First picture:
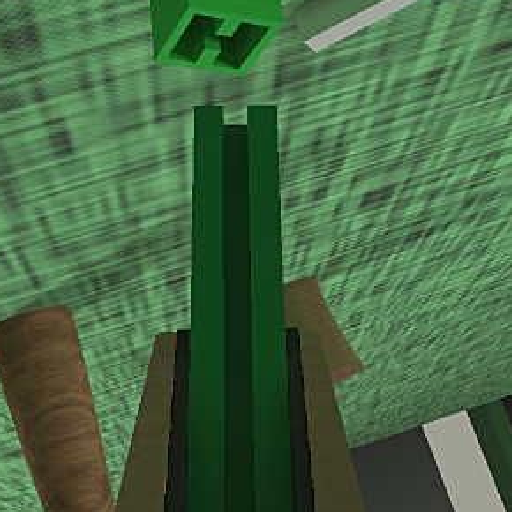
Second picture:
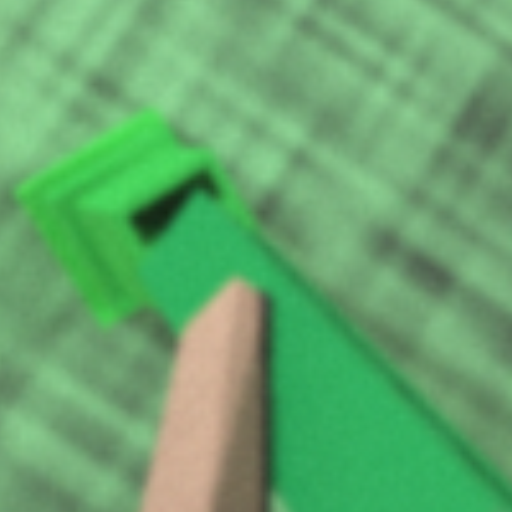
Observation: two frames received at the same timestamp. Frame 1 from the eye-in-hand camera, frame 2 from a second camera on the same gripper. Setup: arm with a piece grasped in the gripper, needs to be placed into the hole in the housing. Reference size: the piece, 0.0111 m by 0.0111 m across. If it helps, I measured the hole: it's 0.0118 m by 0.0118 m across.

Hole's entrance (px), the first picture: [217, 42]
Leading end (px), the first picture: [235, 129]
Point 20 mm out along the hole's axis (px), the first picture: [229, 163]
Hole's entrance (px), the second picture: [191, 231]
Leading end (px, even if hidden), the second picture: [205, 257]
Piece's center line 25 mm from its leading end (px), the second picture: [264, 328]
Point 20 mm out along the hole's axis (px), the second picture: [239, 242]
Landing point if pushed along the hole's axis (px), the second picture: [169, 246]
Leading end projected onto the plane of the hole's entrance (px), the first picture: [225, 30]
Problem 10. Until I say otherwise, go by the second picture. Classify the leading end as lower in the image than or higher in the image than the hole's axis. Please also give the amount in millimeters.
1.7 mm lower
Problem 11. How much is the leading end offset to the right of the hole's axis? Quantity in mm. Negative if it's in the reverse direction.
-2.7
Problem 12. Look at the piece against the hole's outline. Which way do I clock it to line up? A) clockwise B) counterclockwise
A
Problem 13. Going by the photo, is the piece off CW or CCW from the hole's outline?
It's off 23° CCW.
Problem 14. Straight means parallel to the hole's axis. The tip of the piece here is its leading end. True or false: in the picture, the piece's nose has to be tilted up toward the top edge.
False
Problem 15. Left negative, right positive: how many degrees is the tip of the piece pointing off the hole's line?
3°
